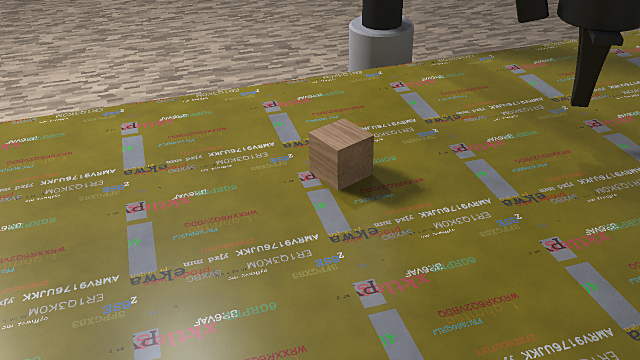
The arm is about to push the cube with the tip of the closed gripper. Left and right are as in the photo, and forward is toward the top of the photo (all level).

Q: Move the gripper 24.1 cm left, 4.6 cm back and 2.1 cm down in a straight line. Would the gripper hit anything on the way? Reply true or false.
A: true
